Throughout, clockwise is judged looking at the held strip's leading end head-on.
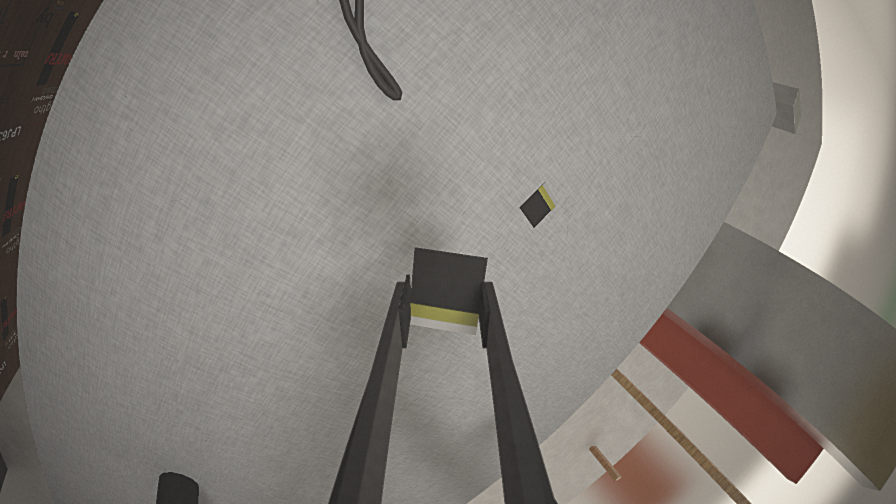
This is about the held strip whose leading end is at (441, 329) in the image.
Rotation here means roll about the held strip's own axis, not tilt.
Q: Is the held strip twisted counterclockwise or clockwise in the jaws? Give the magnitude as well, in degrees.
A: 8° counterclockwise
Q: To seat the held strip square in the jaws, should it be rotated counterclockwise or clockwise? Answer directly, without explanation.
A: Clockwise
